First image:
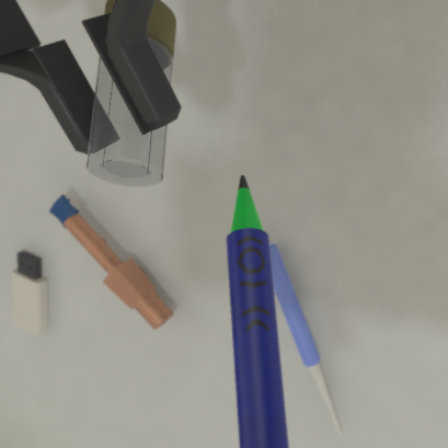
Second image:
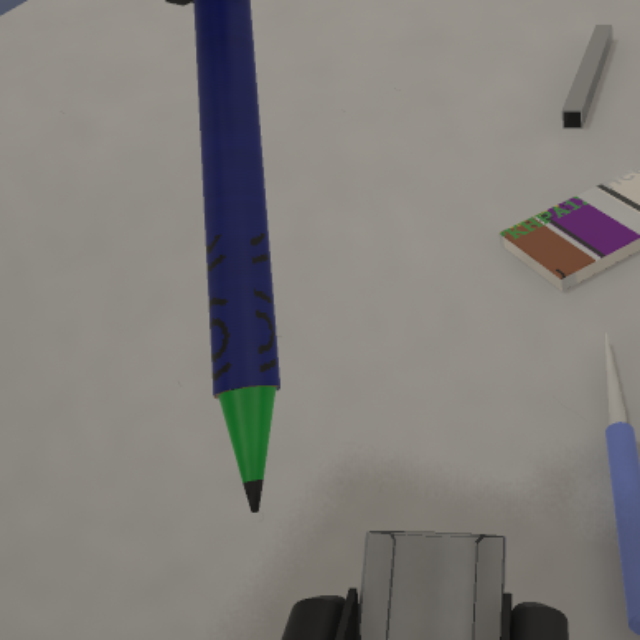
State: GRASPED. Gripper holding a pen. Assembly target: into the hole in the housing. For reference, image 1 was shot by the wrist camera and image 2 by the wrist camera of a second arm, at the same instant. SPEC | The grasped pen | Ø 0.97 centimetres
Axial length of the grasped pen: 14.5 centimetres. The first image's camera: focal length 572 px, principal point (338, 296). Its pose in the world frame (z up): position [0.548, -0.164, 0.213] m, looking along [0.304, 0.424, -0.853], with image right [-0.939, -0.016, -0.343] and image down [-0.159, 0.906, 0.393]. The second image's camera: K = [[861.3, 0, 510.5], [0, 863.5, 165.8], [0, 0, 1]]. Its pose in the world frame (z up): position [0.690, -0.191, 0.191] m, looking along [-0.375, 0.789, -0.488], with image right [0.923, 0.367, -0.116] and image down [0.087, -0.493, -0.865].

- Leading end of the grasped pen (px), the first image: (242, 176)
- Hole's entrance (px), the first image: (125, 172)
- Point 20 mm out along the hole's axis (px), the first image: (117, 249)
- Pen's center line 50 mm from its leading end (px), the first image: (258, 380)
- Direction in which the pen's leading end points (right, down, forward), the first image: [-0.13, -0.92, 0.37]
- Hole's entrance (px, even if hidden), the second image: (436, 534)
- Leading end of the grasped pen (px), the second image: (255, 512)
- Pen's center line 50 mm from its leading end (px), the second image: (234, 186)
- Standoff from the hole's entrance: 2.5 mm
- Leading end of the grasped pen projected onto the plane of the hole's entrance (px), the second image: (252, 531)
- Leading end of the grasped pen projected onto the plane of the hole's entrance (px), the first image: (243, 166)
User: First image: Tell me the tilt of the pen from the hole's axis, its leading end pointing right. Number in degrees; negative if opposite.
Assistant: -5
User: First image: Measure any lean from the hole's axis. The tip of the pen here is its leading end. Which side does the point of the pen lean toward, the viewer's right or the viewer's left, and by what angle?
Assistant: The viewer's left, 5°
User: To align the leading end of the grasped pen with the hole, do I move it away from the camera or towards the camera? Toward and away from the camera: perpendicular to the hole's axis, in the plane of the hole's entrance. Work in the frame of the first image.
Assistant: Away
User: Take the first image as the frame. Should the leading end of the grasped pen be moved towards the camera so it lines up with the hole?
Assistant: No
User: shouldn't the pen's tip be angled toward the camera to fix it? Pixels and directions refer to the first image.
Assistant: yes
